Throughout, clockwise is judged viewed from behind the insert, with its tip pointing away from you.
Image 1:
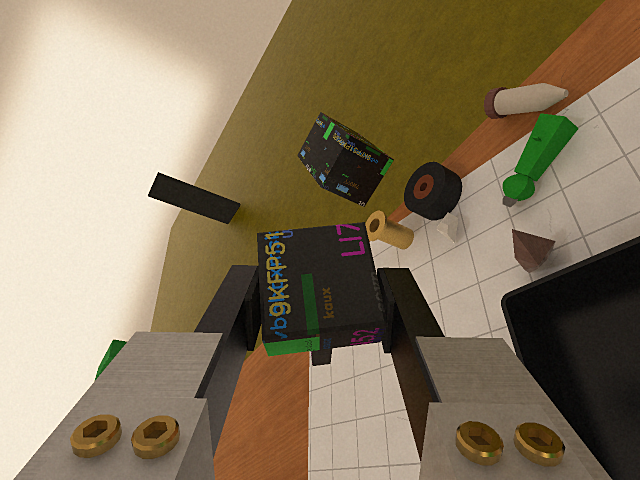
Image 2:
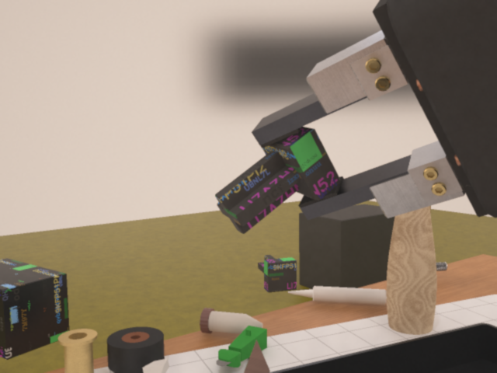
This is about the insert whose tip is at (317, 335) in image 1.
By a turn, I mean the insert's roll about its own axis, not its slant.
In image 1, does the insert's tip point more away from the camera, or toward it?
Away

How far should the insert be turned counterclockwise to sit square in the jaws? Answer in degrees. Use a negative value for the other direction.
-8.2

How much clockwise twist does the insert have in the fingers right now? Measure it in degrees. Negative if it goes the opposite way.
-8.2
